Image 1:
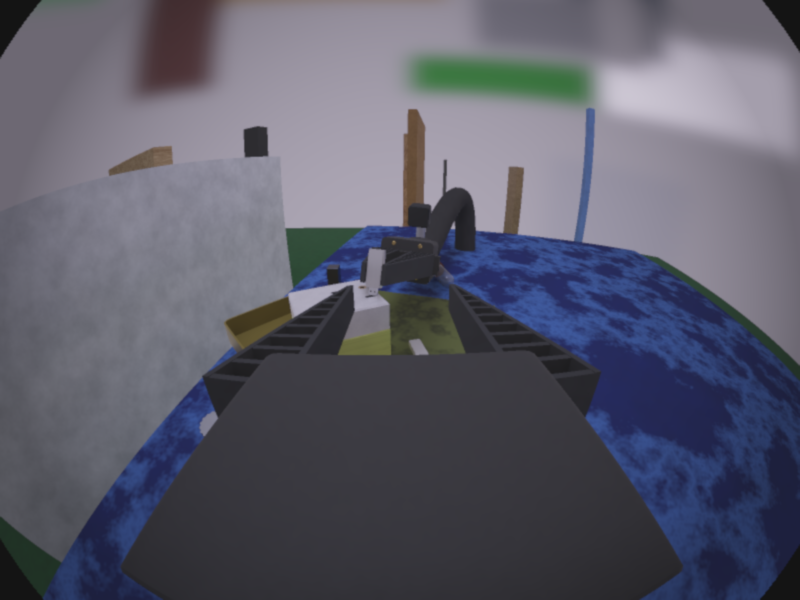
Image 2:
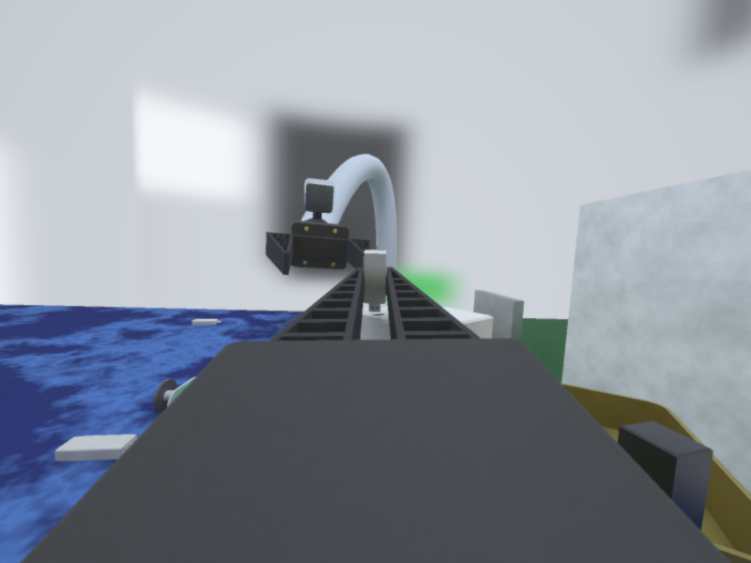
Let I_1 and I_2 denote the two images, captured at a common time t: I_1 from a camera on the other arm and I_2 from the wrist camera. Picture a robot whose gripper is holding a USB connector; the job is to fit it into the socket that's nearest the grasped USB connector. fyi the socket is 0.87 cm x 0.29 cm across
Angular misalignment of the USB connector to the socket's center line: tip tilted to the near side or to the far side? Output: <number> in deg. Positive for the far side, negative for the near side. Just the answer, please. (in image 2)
17
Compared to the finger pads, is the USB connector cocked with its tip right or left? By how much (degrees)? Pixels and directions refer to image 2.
1° left
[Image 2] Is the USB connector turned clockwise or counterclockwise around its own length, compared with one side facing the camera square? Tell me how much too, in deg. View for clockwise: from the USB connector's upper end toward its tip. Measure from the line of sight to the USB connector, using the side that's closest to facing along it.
Hard to tell from this view: probably between 12° clockwise and 25° counterclockwise. A closer look or another angle would help.
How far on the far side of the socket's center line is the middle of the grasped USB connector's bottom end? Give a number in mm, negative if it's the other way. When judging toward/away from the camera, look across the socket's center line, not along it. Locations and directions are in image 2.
1
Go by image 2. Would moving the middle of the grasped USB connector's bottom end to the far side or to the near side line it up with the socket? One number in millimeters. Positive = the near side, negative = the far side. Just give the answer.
1
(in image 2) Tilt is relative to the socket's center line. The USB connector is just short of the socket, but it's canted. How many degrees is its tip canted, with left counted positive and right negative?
-2°
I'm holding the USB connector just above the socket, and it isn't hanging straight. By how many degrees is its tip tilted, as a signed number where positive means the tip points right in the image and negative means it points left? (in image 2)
2°
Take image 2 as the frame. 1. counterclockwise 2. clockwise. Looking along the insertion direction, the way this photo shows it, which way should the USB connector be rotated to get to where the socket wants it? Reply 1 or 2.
1
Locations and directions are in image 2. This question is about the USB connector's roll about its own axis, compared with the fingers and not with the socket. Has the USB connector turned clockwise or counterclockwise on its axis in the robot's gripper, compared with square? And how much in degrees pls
Can't tell exactly from this view: somewhere between 34° clockwise and 3° counterclockwise. I'd look again from closer, or from another side.
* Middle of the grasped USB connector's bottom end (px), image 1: (372, 295)
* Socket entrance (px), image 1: (370, 296)
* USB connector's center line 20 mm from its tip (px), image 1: (375, 272)
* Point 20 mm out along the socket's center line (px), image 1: (369, 275)
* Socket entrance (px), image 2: (378, 314)
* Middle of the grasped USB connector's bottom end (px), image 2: (374, 311)
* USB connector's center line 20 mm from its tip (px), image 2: (375, 282)
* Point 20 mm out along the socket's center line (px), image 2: (380, 284)
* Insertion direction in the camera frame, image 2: [-0.04, 1.00, 0.09]
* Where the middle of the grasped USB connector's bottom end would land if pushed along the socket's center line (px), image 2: (374, 314)
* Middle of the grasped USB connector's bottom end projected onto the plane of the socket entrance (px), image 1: (372, 297)
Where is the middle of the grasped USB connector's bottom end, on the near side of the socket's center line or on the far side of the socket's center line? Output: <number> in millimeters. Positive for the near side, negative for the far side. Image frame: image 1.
2
